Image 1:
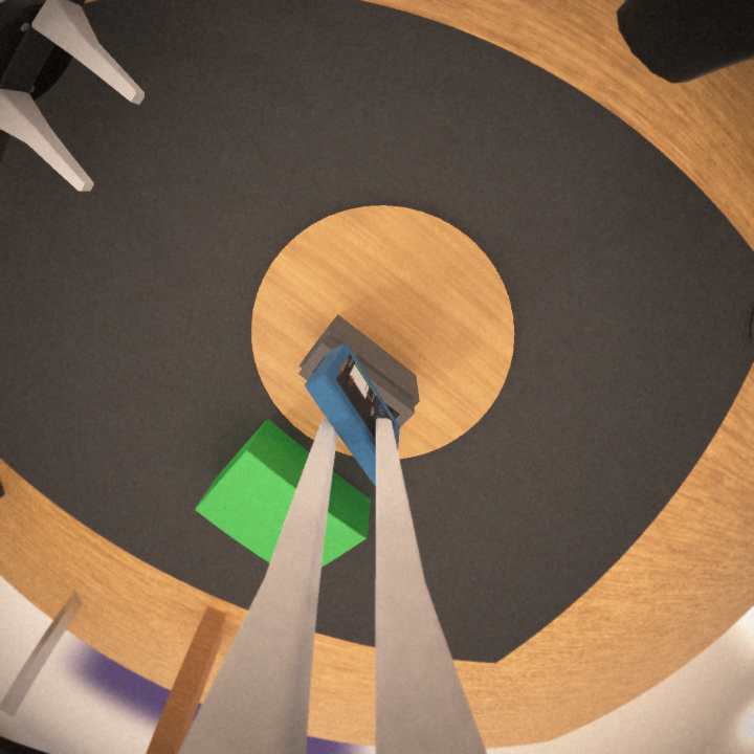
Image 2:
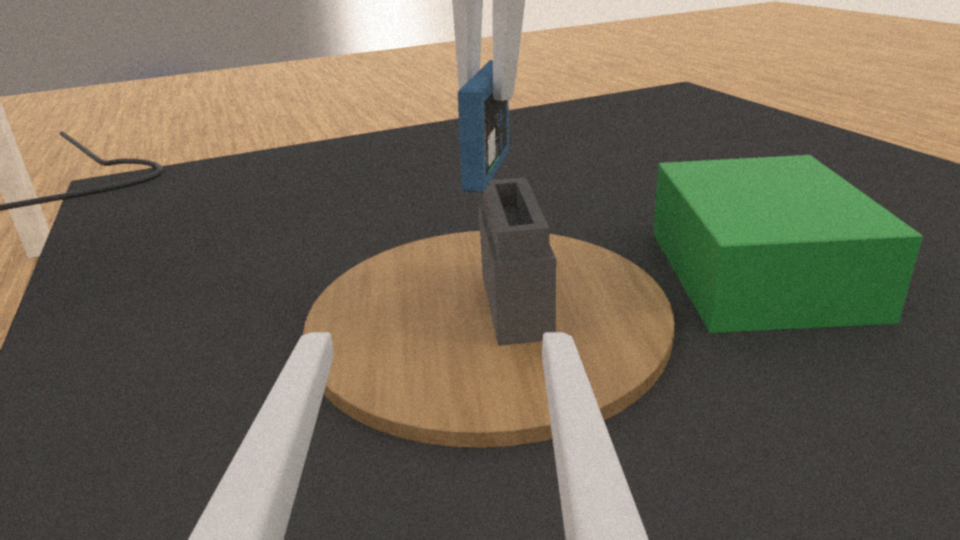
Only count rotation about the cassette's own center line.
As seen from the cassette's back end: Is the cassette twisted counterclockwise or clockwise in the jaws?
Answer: counterclockwise
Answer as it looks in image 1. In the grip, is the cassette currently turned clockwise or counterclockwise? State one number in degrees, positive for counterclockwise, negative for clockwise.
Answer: 31
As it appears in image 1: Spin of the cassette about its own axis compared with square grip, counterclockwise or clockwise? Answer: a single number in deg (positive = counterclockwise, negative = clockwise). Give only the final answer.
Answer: 31
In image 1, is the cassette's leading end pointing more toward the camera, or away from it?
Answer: away
